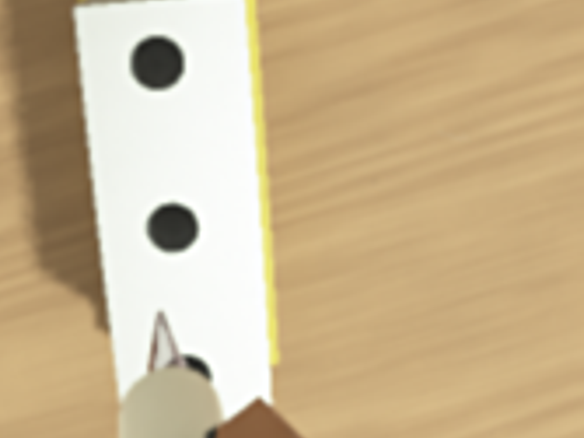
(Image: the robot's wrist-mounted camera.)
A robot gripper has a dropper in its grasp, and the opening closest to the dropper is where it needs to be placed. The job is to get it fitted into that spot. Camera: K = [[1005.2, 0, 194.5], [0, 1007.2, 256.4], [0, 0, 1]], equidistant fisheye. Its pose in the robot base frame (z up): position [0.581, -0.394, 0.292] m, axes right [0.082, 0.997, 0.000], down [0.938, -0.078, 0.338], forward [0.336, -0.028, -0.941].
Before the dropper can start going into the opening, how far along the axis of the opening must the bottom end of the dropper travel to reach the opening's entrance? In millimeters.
Unclear at this size: probably 26 to 50 mm. A closer look would help.
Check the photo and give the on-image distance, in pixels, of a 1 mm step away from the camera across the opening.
4.1
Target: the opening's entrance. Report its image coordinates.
(172, 228)
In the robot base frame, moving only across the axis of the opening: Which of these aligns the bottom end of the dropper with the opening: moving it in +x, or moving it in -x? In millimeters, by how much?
4.9 mm -x
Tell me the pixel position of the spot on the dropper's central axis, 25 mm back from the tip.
(165, 360)
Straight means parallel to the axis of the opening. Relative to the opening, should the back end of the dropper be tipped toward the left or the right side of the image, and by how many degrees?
Toward the left side, 3.6 degrees
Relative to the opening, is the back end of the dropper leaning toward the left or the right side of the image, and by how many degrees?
Toward the right side, 3.6 degrees
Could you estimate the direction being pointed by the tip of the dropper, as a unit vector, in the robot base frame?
[0.06, -0.07, -1.00]
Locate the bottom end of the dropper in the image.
(160, 314)
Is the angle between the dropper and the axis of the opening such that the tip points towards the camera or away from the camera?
Away
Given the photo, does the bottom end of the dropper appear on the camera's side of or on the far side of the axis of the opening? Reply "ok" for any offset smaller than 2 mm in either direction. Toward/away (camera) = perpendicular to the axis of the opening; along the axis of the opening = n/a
Far side
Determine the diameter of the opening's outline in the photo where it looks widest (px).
55
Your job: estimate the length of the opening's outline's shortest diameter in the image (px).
52
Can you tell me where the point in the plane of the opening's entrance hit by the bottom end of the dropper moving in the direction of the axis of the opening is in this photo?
(165, 248)
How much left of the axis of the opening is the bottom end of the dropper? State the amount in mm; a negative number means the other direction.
1.3
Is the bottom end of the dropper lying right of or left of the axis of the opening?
Left
